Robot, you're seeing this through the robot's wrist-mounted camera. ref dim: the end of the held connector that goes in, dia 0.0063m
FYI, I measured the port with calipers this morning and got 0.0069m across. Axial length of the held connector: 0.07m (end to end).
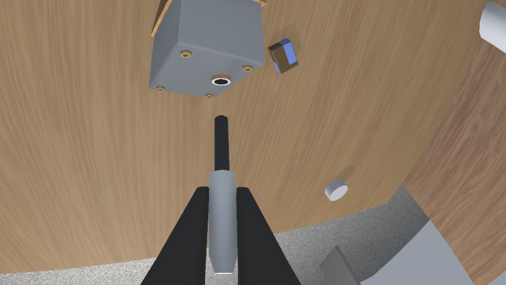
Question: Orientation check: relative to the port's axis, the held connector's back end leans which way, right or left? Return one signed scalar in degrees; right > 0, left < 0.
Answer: 1
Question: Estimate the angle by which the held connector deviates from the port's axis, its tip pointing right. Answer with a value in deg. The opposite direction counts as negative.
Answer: -1
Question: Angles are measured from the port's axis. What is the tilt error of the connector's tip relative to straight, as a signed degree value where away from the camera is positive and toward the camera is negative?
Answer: +22°
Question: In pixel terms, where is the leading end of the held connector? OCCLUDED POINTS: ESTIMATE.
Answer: (221, 118)
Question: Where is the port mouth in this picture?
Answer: (221, 81)
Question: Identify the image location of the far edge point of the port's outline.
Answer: (221, 84)
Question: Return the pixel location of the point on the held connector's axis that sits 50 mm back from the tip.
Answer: (222, 222)
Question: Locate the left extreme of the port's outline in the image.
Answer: (214, 81)
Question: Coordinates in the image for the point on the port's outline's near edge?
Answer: (221, 79)
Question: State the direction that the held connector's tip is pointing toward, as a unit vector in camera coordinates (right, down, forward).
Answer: [-0.01, -0.91, 0.41]
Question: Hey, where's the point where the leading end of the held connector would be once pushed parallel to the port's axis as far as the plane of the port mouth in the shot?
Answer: (221, 80)
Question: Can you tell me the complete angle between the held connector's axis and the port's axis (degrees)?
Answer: 22°
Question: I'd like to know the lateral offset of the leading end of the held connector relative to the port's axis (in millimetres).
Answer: 2 mm
